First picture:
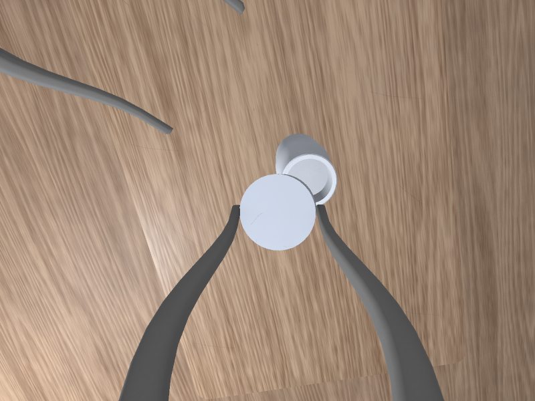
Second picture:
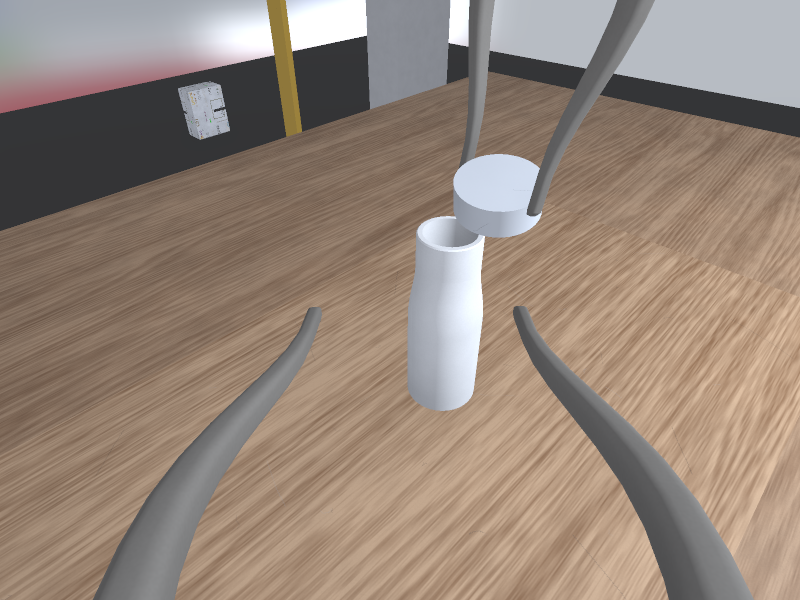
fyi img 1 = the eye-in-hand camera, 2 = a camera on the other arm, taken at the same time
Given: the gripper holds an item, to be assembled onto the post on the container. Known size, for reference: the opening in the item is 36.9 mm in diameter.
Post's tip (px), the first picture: [309, 181]
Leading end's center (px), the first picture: [280, 209]
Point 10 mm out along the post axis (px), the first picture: [310, 185]
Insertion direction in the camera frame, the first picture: [0.03, -0.27, 0.96]
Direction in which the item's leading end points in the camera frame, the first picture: [0.17, -0.09, 0.98]
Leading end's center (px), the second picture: [497, 207]
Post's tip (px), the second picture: [450, 232]
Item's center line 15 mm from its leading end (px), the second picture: [499, 182]
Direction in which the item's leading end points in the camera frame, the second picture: [0.08, 0.63, 0.77]
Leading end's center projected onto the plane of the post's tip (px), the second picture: [492, 240]
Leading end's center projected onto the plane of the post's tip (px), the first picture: [280, 201]
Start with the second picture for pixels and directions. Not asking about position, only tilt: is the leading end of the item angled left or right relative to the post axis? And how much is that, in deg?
Right, 2.1 deg
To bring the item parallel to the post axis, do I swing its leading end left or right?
Left
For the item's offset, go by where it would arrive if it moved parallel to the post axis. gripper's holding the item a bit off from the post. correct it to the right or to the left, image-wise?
to the left
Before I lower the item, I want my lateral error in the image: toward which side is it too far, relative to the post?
The right.
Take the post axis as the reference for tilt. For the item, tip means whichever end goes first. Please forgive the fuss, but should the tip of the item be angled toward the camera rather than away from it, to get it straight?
Yes
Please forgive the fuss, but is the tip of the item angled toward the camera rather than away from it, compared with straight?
No
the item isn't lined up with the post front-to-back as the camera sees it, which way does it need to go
back, away from the camera
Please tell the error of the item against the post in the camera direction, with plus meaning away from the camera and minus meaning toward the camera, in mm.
-4.7 mm
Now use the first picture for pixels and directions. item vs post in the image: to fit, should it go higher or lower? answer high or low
high
